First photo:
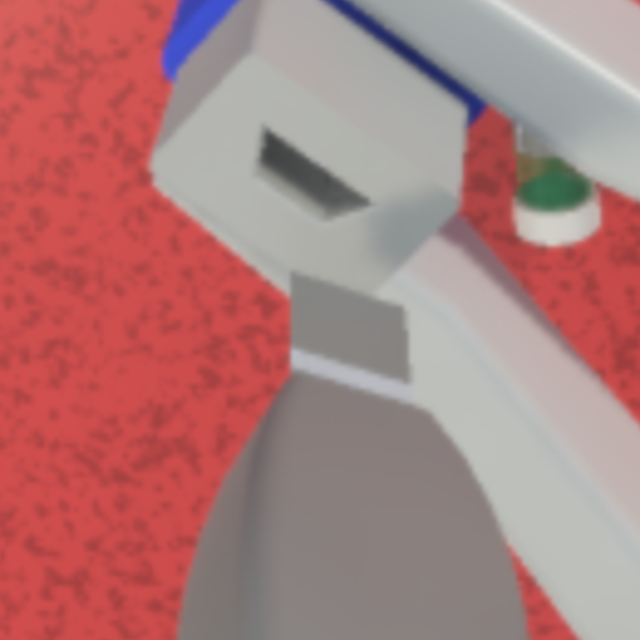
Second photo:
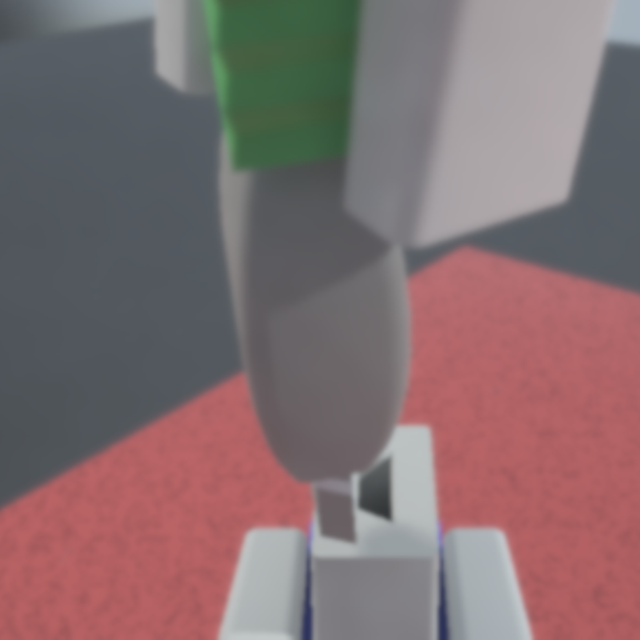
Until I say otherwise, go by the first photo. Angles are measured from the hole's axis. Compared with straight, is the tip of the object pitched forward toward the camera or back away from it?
The tip is pitched forward toward the camera.

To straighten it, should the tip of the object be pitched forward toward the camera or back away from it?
The tip should be pitched back away from the camera.

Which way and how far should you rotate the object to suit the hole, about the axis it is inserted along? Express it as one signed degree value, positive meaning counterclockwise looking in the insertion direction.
-12°

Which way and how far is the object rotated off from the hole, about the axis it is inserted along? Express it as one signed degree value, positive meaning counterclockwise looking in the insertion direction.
+12°

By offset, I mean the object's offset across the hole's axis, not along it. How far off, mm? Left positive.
-3.8 mm

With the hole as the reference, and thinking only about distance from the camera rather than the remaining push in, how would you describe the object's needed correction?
Closer to the camera

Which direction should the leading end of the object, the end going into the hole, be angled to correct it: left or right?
right
